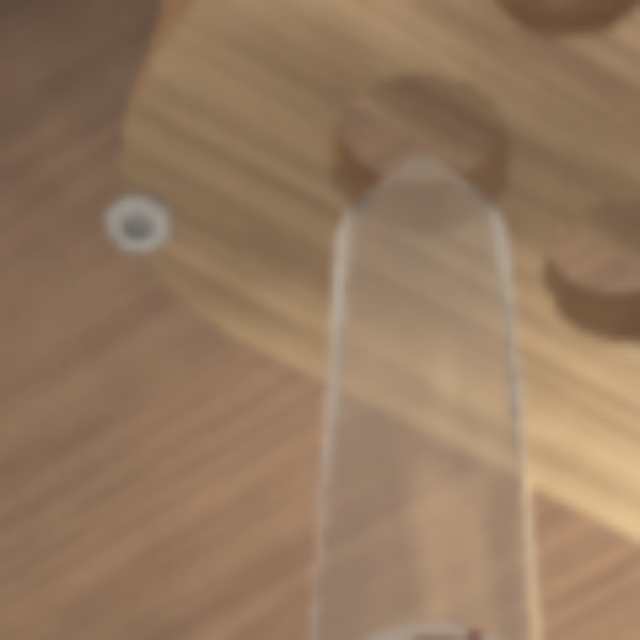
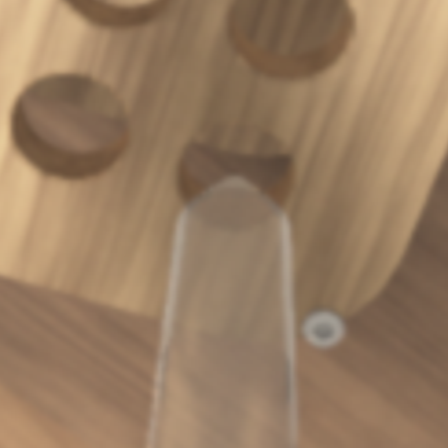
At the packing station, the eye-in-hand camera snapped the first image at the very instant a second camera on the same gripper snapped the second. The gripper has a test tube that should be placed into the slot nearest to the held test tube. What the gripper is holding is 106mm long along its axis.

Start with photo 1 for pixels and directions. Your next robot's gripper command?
It's lined up and straight, so guide it straight in.
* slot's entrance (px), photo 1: (421, 156)
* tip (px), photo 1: (421, 172)
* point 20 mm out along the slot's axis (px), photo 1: (423, 309)
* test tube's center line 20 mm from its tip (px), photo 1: (423, 330)
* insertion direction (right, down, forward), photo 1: [-0.06, -0.43, 0.90]
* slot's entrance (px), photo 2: (235, 177)
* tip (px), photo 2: (235, 187)
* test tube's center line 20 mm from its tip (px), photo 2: (230, 288)
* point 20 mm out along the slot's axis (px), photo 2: (230, 275)
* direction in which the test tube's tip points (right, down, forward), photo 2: [0.02, -0.37, 0.93]
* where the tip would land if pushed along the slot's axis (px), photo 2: (236, 178)
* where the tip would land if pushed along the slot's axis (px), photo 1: (421, 157)
